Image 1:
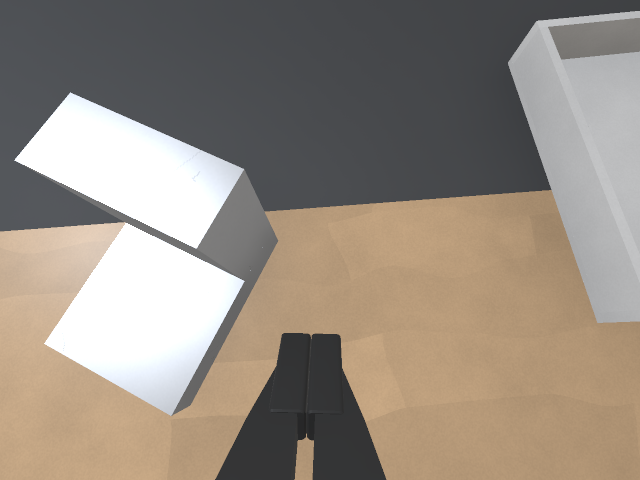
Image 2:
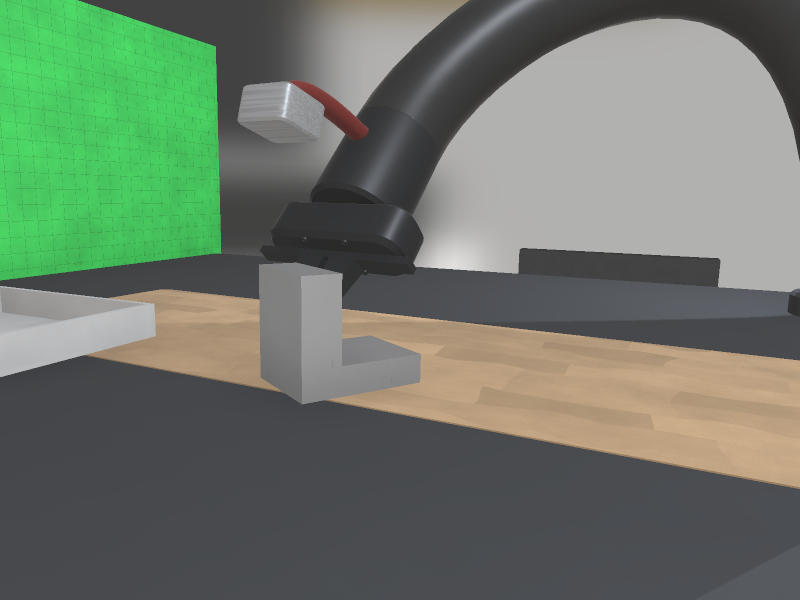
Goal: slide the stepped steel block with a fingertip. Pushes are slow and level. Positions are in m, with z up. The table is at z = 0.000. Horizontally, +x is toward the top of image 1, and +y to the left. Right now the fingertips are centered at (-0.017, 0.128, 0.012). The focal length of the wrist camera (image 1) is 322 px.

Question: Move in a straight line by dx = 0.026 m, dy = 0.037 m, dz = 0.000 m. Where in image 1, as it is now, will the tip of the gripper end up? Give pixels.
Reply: (217, 277)

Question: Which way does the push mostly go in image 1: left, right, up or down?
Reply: left

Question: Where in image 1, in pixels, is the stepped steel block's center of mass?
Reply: (172, 251)

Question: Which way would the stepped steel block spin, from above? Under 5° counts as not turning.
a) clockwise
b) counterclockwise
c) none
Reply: c

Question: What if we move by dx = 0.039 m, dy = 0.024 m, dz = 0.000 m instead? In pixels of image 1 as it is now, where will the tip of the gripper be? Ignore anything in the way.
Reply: (253, 245)

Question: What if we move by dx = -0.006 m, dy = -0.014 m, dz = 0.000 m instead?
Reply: (347, 363)

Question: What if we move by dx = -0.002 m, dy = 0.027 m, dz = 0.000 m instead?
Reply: (237, 352)
